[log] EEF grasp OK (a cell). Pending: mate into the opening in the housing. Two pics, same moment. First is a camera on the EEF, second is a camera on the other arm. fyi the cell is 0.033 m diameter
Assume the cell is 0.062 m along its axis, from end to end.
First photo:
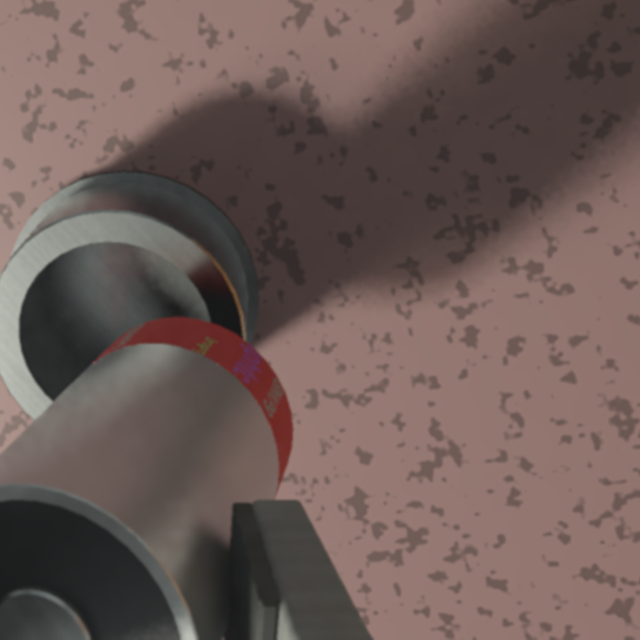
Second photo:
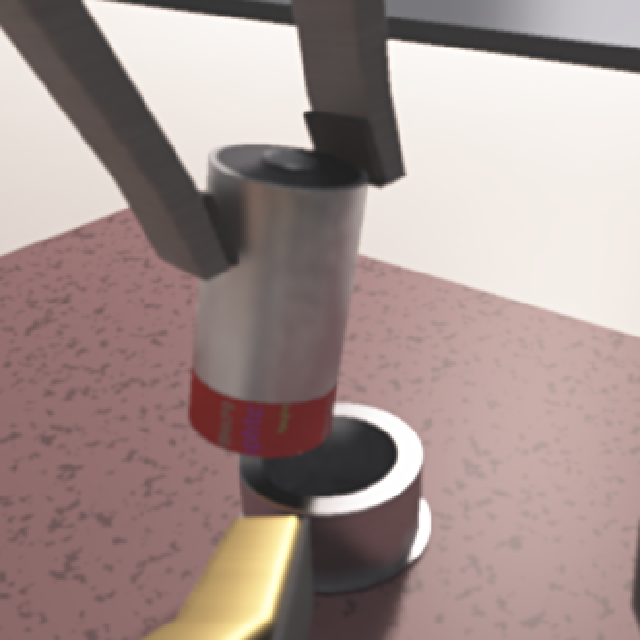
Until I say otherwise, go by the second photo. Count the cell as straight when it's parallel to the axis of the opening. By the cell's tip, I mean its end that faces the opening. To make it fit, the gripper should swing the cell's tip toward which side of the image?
Right
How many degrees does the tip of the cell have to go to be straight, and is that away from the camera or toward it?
3°, away from the camera
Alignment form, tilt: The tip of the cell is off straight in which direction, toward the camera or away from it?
The tip is off straight by 3° toward the camera.
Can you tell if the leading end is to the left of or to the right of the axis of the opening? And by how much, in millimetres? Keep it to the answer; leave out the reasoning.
left, 15.9 mm
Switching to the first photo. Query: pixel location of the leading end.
(187, 417)
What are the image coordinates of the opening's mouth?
(113, 336)
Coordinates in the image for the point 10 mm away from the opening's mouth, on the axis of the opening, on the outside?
(104, 358)
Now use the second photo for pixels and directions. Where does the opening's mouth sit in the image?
(330, 453)
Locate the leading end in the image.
(260, 419)
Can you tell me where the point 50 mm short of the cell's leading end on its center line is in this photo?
(284, 215)
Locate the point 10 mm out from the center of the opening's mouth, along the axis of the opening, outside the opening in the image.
(329, 419)
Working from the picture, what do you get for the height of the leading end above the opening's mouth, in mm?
11.7 mm
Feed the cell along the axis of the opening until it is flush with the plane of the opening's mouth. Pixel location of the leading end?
(264, 459)
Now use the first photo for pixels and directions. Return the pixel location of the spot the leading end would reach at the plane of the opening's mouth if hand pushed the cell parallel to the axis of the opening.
(193, 387)
